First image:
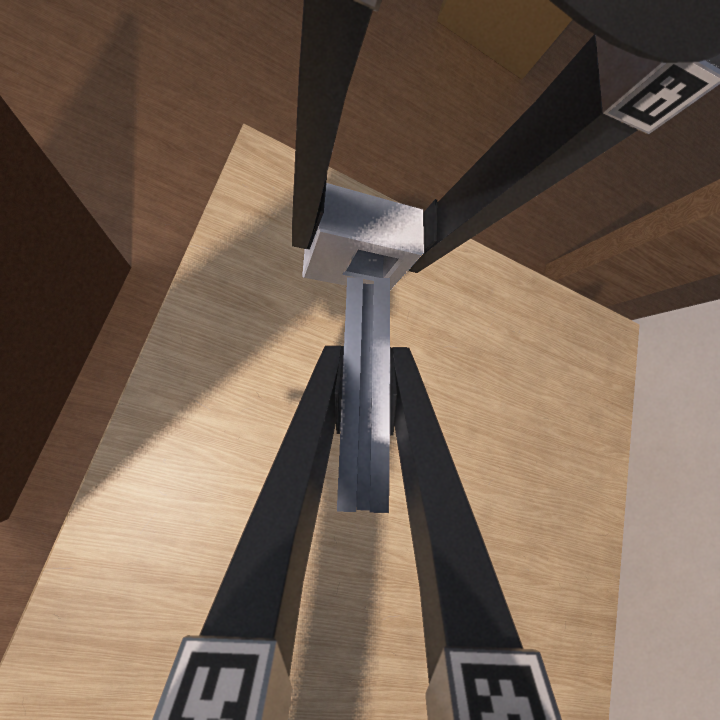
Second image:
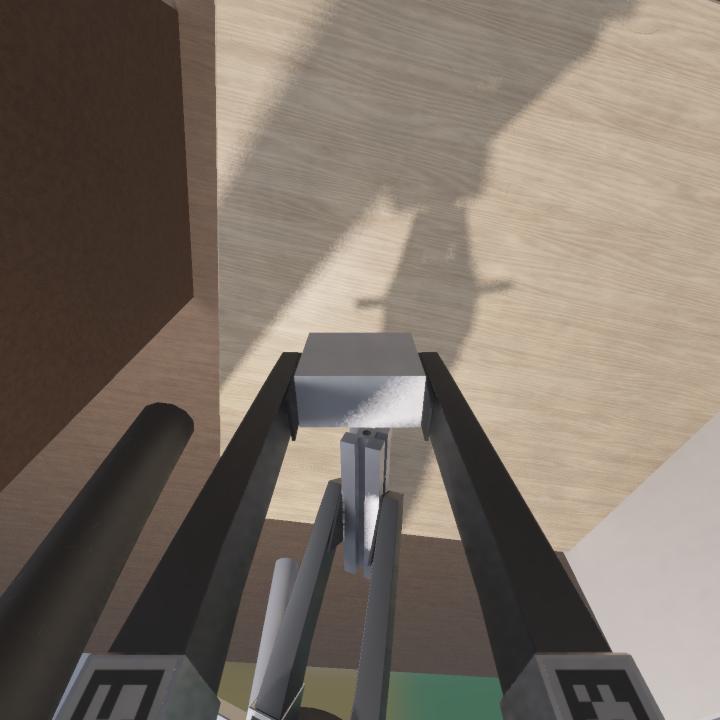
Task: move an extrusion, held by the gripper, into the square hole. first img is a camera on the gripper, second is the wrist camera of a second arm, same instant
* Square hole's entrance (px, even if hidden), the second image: [373, 402]
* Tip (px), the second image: [366, 432]
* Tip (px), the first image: [368, 288]
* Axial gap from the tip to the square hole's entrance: 14.8 mm
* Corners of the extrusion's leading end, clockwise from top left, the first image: [347, 277], [390, 278], [387, 297], [349, 297]
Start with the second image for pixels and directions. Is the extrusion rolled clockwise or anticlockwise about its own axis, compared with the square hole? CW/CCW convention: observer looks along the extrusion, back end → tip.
Anticlockwise
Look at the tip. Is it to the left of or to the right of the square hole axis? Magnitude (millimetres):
Left, 2.9 mm
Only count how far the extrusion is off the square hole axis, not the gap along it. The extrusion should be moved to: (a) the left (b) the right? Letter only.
b
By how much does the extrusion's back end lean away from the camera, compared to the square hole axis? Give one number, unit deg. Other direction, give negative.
0
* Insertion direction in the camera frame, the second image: [0.00, -0.89, -0.46]
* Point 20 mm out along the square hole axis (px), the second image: [372, 435]
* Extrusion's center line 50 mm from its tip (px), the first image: [366, 387]
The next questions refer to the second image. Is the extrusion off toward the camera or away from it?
toward
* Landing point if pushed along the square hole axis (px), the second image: [367, 407]
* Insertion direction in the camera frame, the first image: [0.03, -0.96, 0.28]
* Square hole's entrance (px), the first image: [371, 267]
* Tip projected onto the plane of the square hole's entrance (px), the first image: [369, 261]
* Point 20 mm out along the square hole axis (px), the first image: [370, 302]
